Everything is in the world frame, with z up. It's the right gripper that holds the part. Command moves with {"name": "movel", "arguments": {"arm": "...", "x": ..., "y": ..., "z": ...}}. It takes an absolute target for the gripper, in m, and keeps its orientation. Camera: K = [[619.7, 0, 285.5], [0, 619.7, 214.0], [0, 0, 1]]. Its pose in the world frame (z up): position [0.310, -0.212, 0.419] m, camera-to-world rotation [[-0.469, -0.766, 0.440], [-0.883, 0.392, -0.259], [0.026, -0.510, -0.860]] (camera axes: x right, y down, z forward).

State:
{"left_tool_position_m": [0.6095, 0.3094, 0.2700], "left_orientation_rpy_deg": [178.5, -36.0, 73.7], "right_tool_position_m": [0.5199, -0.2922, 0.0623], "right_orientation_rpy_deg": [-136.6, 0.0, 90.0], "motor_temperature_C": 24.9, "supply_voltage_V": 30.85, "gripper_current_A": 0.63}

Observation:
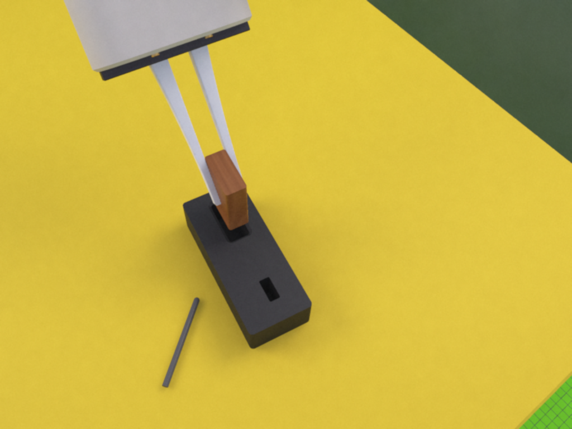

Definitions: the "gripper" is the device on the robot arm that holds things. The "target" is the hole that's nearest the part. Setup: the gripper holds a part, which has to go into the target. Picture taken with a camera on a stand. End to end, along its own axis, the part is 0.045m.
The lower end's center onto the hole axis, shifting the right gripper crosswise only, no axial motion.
{"name": "movel", "arguments": {"arm": "right", "x": 0.5200, "y": -0.2920, "z": 0.0623}}
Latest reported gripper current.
0.63 A
